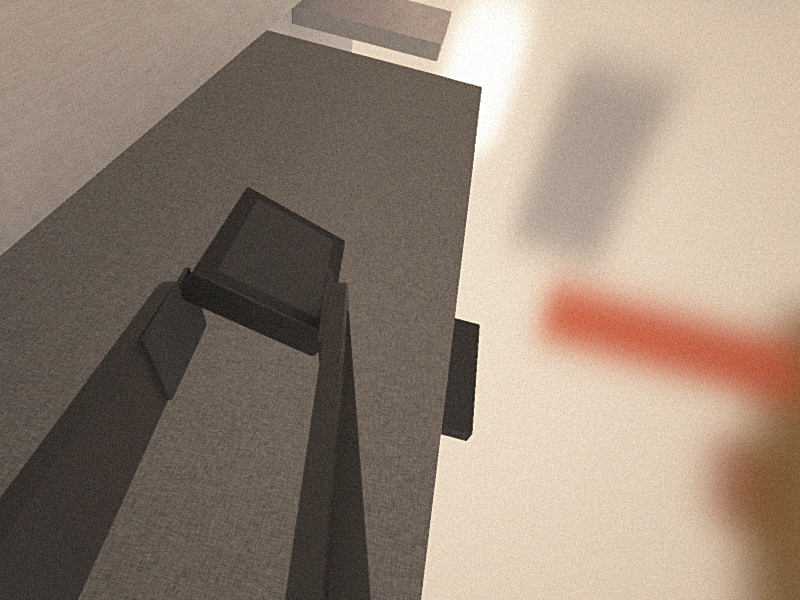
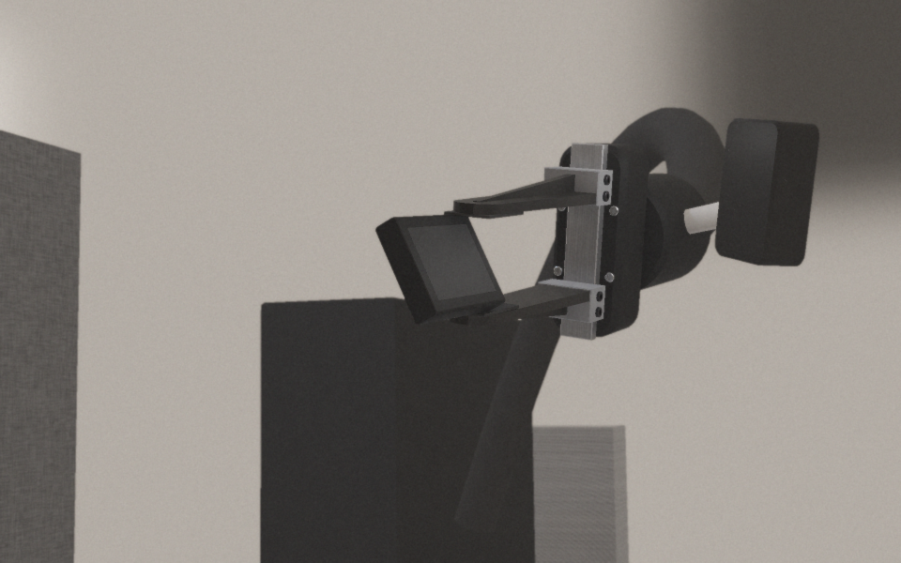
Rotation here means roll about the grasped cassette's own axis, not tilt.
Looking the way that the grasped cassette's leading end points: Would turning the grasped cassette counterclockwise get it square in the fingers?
Yes
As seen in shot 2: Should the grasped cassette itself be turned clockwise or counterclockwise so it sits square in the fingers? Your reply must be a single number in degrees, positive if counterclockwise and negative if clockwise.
-32
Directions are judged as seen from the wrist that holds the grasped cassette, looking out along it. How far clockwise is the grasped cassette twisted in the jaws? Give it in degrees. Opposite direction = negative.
32
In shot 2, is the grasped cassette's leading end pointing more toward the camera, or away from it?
Toward
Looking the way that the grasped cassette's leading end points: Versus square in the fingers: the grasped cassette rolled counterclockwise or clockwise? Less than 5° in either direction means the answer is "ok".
Clockwise
